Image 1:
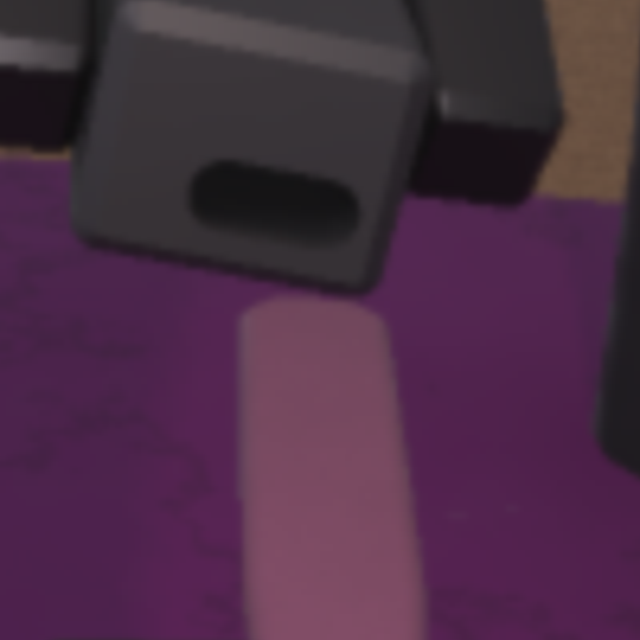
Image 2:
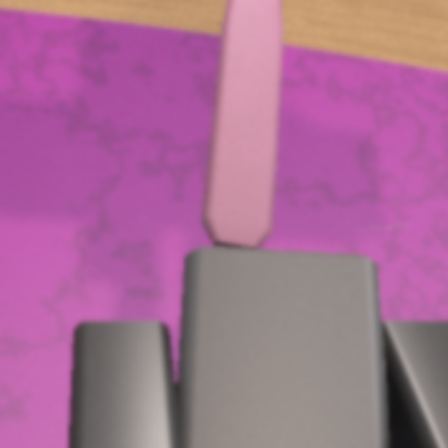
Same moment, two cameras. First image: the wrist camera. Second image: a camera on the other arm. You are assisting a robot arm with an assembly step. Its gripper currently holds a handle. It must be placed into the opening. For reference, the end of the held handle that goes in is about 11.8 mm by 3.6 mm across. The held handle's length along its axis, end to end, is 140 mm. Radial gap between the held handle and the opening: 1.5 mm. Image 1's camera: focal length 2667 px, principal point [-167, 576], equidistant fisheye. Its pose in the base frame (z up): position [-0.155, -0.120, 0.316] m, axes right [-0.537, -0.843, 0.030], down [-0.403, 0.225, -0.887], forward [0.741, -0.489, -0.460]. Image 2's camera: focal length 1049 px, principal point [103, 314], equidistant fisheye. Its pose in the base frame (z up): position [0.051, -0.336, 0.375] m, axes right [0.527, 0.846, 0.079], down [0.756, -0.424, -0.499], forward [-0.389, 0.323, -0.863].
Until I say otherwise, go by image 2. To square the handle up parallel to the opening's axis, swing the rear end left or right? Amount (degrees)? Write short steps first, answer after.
Leading end at [234, 247]
50 mm back along its center line: [252, 32]
If it were straight, that would be at [237, 36]
The difference has a component of 15.7 px right
At about 5.28 px/mm, that's 15.7 / 5.28 = 3.0 mm
Its rear end leans asin(3.0 / 50) = 3° that way, so its leading end points left
So: Left, 3°
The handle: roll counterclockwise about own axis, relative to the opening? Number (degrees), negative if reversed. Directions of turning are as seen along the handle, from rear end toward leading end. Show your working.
Across its leading end, its midline runs from [213, 243] to [256, 251]
Matched to the opening, that would run from [212, 245] to [256, 249]
So it's rolled about 9° counterclockwise
So: +9
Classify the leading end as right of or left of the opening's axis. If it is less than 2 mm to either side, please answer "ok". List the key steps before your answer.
Leading end at [234, 247], opening at [255, 300]
Gap along the axis ≈ 12.4 mm
Pushed straight in, it lands at [233, 312]
Its miss has a component of 22.2 px left
Scale that way ≈ 6.58 px/mm
Offset = 22.2 / 6.58 = 3.4 mm
So: Left
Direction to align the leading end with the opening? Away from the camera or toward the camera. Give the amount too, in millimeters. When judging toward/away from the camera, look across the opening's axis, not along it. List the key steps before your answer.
Image 2: leading end at [234, 247], opening at [255, 300]
Image 1: leading end at [312, 311], opening at [274, 205]
Let g be the gap along the axis, d the offset away from image 2's camera, and s the offset to the right in image 2
s ≈ -3.4 mm
In image 2 it looks 8.4 mm out along the axis: 0.83 g - 0.55 d - 0.01 s = 8.4
In image 1 it looks 8.9 mm out along the axis: 0.37 g + 0.83 d - 0.41 s = 8.9
Solving: g = 12.4 mm, d = 3.5 mm
So: Toward, 3.5 mm
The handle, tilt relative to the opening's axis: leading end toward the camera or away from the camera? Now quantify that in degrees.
Away, 1°
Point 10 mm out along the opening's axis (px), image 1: [282, 250]
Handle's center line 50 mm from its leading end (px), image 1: [334, 599]
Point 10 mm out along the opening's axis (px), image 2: [256, 246]
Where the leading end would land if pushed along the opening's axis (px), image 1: [300, 252]
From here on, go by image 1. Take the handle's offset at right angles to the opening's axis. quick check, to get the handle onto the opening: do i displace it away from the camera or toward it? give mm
toward the camera, 4.7 mm
